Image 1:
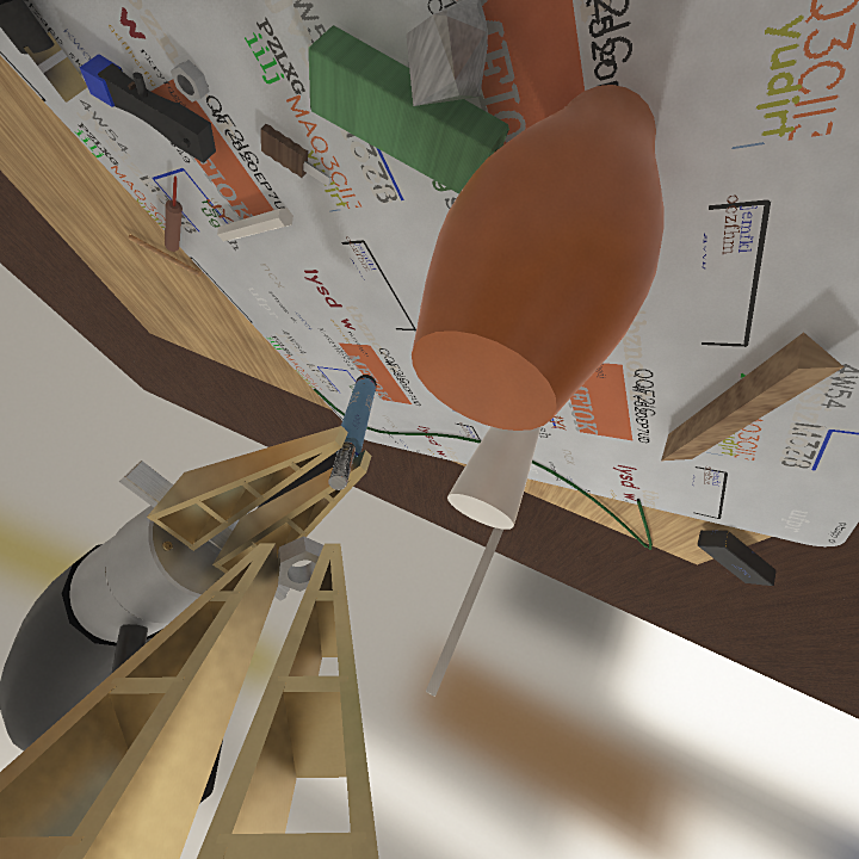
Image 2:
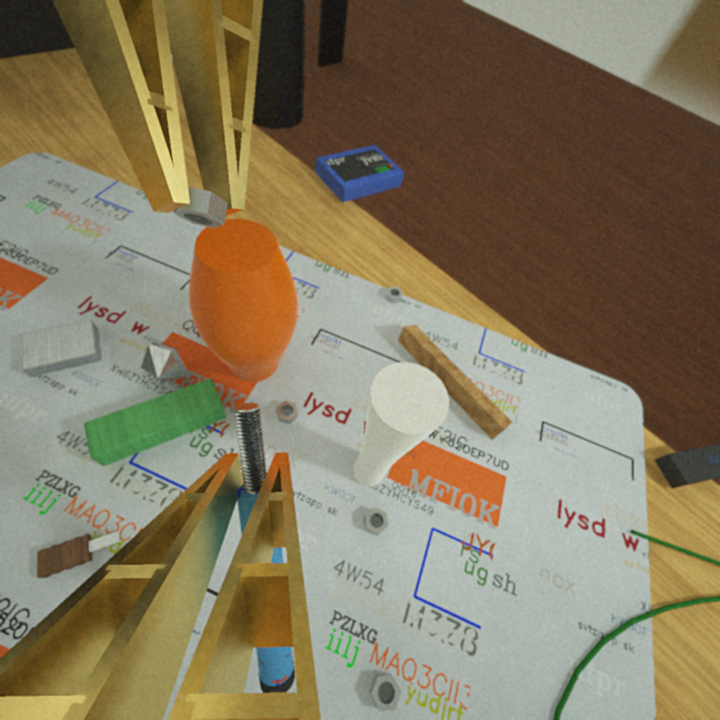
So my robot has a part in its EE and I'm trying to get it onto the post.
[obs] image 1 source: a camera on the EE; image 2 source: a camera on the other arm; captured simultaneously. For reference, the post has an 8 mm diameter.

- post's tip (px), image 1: [337, 482]
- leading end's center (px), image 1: [300, 555]
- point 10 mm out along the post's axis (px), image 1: [333, 496]
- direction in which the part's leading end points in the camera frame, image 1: [-0.33, -0.44, 0.83]
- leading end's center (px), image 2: [198, 219]
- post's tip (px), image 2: [247, 406]
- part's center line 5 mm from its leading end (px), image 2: [201, 203]
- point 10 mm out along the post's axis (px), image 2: [243, 376]
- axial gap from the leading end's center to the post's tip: 58 mm
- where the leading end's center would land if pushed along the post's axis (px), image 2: [222, 399]
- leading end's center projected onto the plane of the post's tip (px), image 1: [333, 455]
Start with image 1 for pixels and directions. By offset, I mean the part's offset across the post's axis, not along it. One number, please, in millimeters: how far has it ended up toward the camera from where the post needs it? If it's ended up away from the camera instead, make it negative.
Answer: +12 mm
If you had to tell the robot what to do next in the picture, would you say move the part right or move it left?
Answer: I'd say move it right.
